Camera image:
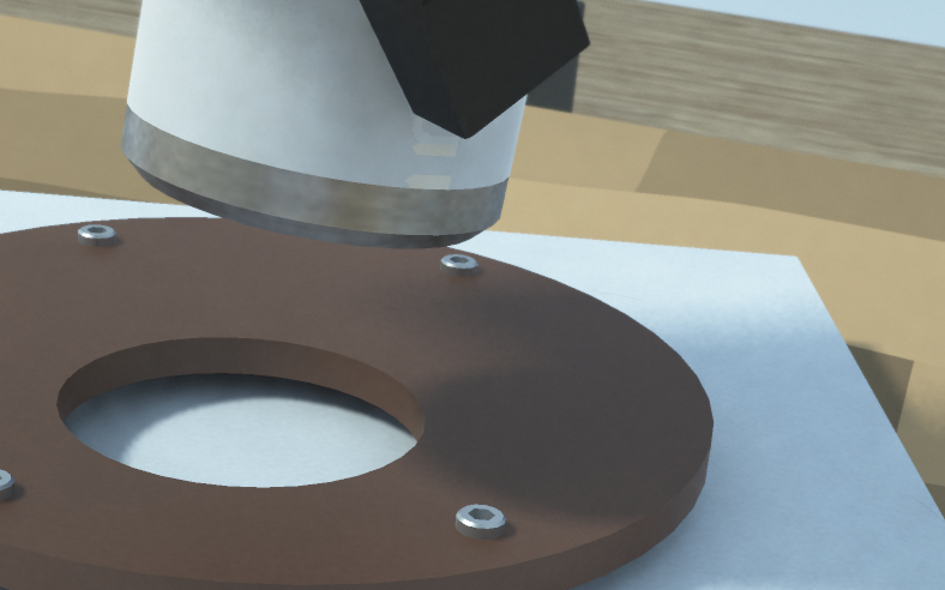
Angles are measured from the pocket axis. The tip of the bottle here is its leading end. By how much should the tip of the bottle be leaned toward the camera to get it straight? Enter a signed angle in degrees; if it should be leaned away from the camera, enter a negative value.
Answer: -4°
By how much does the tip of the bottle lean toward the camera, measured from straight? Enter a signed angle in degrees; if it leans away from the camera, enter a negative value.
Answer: 4°
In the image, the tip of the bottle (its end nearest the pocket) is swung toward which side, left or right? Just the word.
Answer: left
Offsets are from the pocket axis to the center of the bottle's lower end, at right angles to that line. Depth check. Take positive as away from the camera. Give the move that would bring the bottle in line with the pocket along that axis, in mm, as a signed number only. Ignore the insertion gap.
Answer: +6.5
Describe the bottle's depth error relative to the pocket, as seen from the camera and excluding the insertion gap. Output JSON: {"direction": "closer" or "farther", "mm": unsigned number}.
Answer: {"direction": "closer", "mm": 6.5}
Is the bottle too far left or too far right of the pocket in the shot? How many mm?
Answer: Right, 5.4 mm
